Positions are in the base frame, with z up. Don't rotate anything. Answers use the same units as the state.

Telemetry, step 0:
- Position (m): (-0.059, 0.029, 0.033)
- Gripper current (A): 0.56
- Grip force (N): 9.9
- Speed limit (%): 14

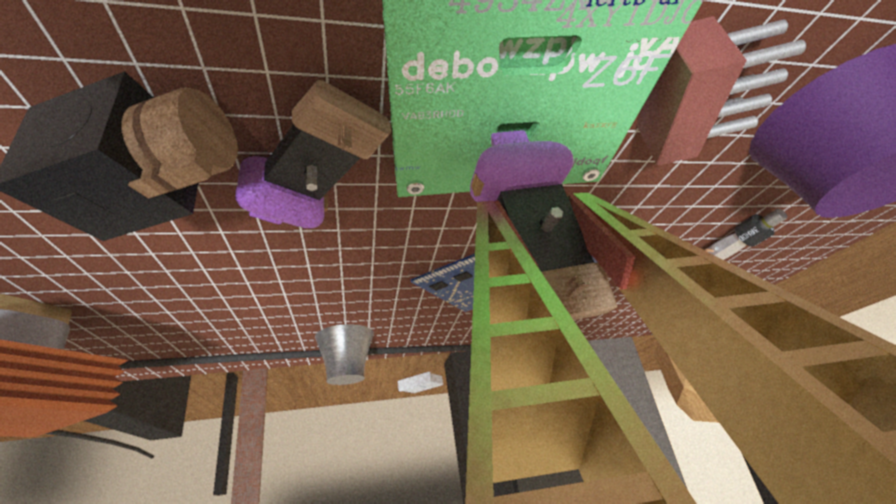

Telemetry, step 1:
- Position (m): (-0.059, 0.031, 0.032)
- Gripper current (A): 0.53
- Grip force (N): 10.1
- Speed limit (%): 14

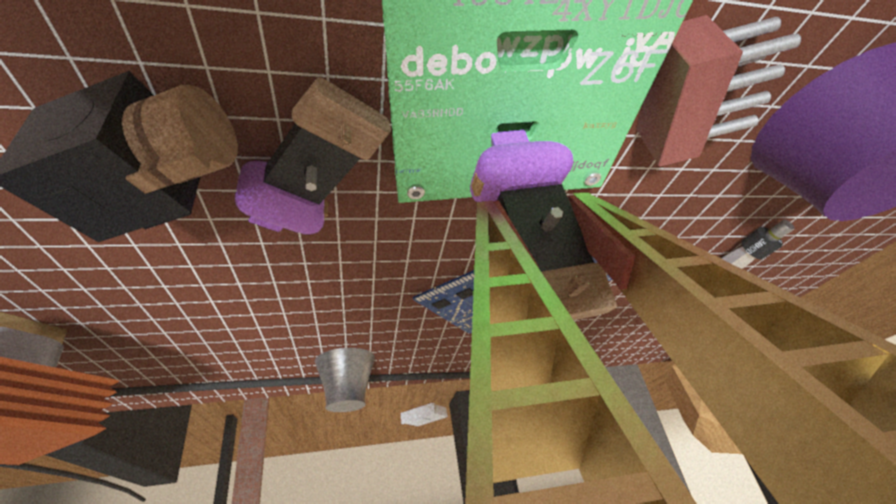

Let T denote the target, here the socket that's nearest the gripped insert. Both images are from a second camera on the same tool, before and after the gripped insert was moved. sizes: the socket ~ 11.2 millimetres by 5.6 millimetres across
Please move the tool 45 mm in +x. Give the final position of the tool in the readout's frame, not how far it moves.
(-0.014, 0.031, 0.032)
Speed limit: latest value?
14%
